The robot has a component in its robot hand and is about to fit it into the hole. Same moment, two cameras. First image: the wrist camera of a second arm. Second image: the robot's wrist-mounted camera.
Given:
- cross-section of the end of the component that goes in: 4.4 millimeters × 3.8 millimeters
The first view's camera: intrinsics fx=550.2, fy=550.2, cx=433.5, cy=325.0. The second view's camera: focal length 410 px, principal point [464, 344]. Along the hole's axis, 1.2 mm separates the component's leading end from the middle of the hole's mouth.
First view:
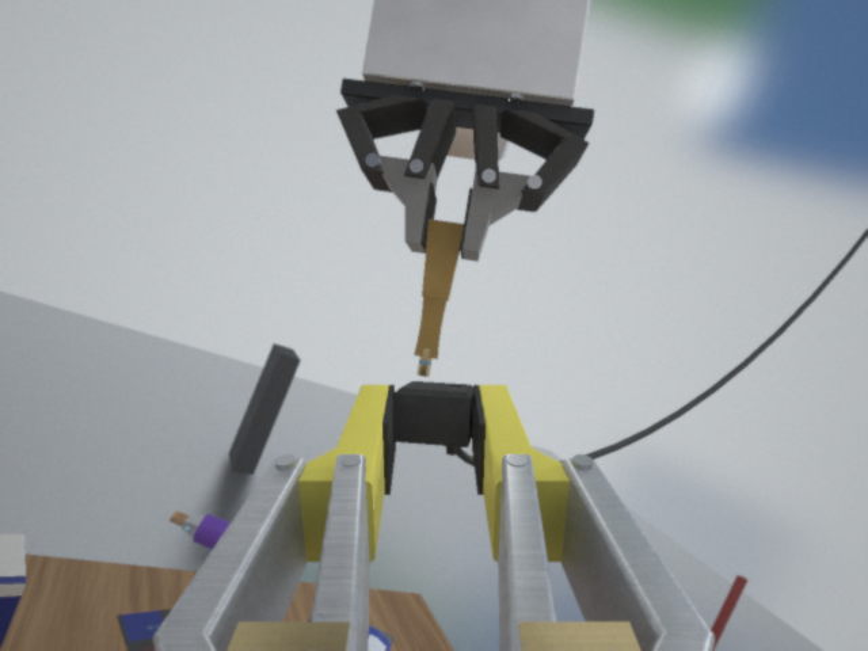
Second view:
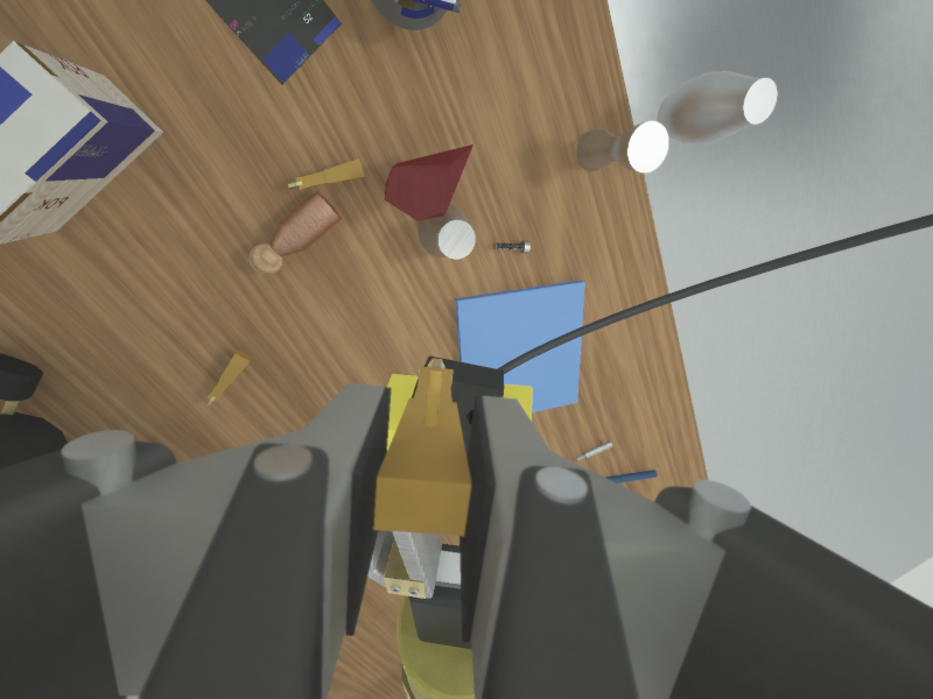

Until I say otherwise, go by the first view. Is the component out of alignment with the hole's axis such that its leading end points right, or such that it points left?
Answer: left
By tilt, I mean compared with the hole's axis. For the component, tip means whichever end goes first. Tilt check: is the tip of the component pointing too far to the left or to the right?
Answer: left
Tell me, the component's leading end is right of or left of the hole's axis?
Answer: left
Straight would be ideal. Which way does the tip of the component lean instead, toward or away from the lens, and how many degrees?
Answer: Toward the lens, 2°
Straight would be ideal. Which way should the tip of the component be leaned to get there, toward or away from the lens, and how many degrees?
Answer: Away from the lens, 2°
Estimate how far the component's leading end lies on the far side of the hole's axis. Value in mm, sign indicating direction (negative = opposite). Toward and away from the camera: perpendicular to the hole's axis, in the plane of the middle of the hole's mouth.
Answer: 15.2
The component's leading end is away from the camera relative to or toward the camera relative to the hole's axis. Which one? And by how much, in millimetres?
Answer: away, 15.2 mm
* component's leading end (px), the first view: [422, 376]
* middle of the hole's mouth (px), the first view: [454, 385]
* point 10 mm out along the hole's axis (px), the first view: [456, 354]
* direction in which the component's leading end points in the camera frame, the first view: [-0.16, 0.99, -0.02]
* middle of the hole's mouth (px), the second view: [474, 418]
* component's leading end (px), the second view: [436, 365]
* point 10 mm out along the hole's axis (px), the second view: [472, 438]
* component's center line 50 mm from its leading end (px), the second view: [423, 488]
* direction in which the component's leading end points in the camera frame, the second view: [-0.03, -0.30, 0.95]
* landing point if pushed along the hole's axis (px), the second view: [437, 363]
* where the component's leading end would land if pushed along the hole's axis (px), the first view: [422, 379]
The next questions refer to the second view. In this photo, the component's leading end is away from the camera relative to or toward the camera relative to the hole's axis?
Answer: toward
